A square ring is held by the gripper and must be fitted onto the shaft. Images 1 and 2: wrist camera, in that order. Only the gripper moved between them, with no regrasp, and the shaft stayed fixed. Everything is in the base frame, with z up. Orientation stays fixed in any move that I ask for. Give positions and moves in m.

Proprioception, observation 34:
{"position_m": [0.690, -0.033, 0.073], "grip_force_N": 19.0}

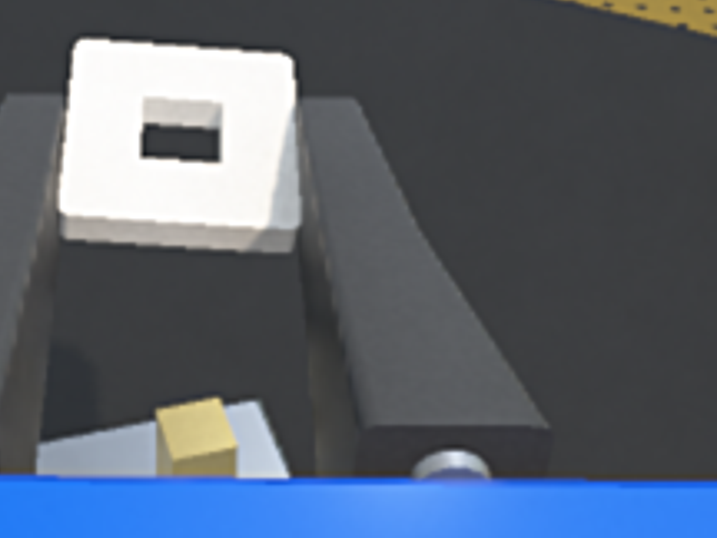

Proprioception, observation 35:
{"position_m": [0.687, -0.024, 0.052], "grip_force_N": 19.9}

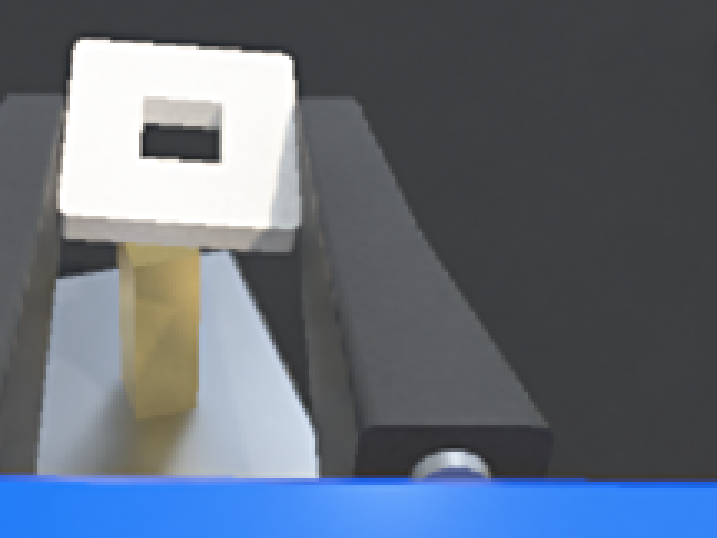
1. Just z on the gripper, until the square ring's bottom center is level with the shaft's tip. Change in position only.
[0.000, 0.000, -0.011]
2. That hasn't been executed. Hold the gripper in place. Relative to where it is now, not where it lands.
[0.000, 0.000, 0.000]
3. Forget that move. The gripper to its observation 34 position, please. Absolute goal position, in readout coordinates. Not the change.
[0.690, -0.033, 0.073]
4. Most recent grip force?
19.9 N
